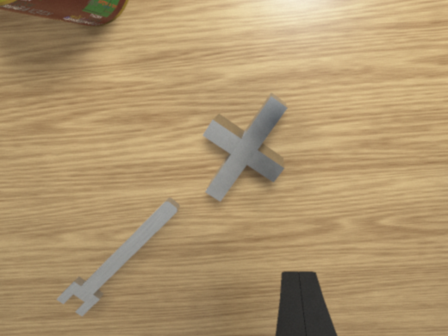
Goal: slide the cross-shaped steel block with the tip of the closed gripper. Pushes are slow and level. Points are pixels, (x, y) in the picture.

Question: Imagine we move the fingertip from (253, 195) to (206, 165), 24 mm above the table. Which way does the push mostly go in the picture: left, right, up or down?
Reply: left

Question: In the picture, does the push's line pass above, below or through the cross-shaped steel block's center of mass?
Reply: Below it

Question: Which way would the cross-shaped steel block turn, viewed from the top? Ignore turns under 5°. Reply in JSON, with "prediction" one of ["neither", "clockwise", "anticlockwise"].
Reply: {"prediction": "clockwise"}
